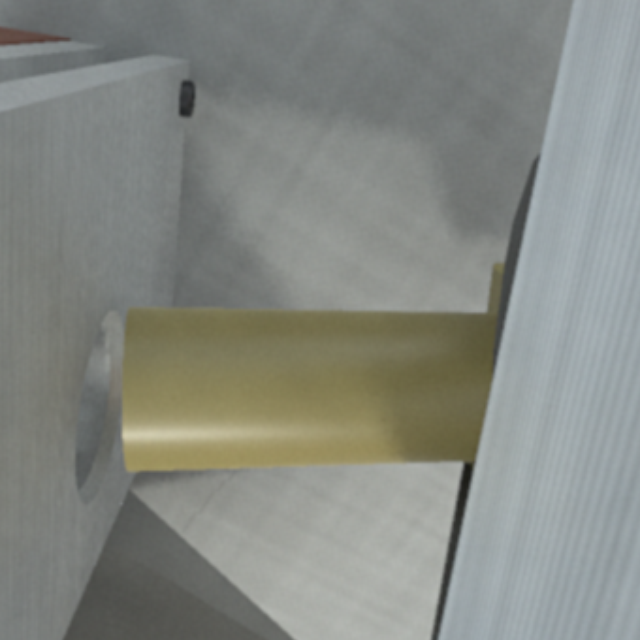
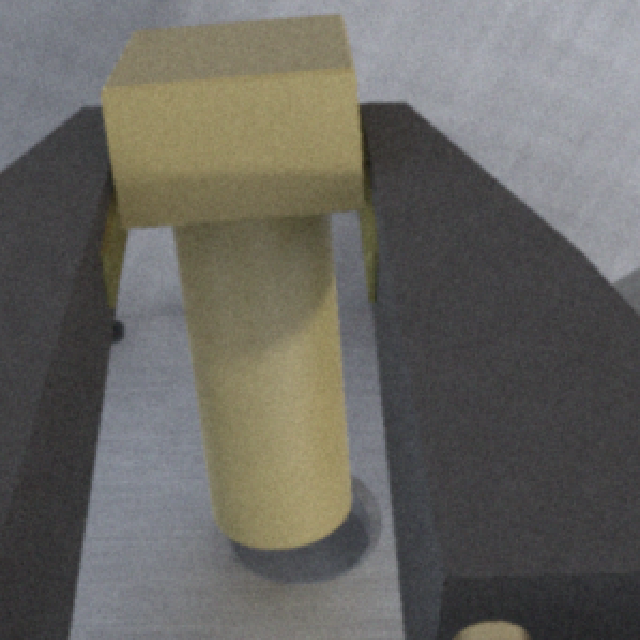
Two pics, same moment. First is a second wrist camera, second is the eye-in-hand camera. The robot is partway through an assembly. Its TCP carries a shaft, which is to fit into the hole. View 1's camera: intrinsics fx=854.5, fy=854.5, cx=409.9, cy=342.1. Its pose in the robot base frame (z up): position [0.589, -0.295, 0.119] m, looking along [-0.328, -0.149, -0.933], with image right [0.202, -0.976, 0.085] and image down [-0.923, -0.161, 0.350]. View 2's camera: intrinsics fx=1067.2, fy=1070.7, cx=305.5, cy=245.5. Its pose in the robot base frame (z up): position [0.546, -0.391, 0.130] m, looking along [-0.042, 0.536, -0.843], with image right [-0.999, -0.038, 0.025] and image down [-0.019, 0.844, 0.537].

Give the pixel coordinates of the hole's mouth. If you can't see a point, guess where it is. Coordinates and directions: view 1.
(102, 406)
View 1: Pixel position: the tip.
(129, 388)
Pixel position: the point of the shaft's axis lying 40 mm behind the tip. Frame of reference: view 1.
(442, 386)
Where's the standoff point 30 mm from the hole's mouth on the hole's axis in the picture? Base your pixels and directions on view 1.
(345, 433)
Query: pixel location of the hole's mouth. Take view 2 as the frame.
(300, 518)
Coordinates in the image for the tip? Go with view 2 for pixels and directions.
(281, 501)
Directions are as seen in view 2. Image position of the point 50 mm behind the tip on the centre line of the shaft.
(246, 175)
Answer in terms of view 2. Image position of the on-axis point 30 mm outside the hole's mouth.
(298, 354)
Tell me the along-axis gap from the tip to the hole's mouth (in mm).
2.9 mm
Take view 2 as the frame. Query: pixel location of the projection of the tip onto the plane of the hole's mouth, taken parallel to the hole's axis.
(282, 516)
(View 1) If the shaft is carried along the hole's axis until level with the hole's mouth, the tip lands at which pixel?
(104, 385)
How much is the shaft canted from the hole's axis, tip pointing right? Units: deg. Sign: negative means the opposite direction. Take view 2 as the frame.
+4
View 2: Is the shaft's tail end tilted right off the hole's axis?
No
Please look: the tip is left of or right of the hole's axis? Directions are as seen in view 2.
Left
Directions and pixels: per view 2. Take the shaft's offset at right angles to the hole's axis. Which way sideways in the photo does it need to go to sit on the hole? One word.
right
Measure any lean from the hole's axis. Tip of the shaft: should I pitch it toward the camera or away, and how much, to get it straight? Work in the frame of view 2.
Away, 8°
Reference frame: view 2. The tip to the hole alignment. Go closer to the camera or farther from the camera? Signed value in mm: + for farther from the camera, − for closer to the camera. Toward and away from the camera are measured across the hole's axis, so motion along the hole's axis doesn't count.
-0.6
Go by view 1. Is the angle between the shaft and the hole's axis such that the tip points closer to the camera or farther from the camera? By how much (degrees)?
Closer, 6 degrees
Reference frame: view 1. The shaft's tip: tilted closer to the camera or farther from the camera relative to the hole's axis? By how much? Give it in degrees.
Closer, 6 degrees
